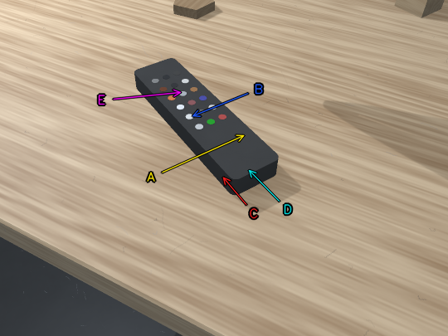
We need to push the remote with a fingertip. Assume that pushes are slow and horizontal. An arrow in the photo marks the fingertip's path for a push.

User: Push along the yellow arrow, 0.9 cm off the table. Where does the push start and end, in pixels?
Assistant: From (162, 172) to (243, 135)

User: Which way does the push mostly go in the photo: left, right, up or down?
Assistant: right

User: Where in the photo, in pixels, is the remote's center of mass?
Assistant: (199, 117)

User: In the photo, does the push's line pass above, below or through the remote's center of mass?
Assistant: Below it

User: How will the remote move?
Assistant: It slides, and turns counterclockwise by about 30° (seen from above).
